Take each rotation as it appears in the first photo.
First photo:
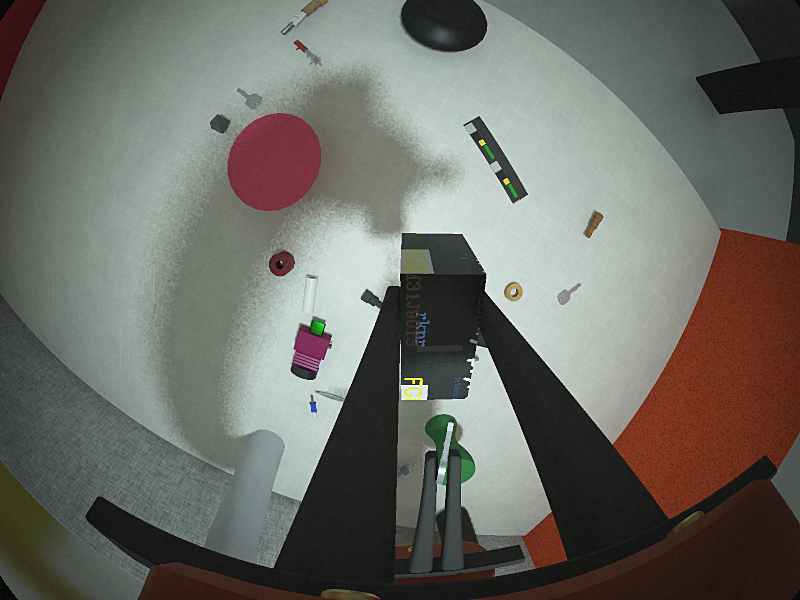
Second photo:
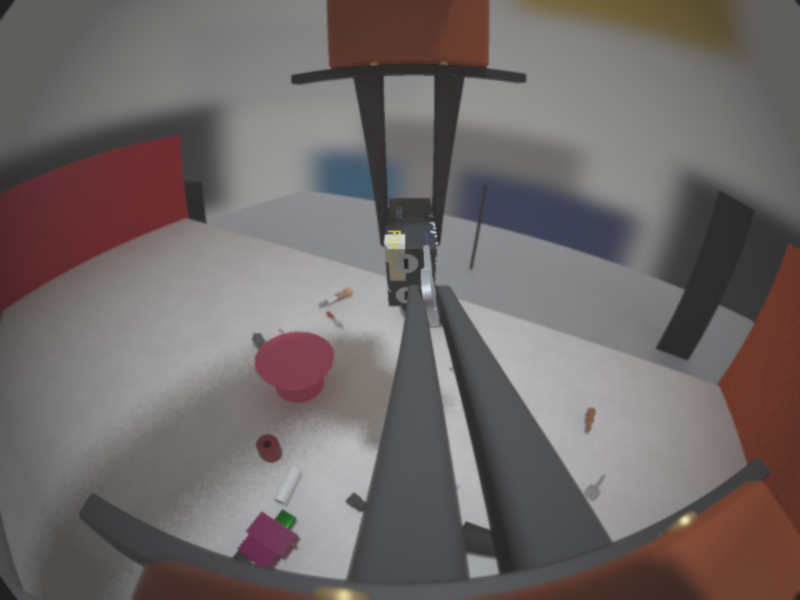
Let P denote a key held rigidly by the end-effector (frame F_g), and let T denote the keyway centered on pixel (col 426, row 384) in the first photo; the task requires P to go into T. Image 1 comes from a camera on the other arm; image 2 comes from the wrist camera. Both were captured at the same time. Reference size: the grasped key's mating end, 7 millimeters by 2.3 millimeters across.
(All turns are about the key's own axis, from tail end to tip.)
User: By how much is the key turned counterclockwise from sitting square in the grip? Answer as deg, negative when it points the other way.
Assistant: -15
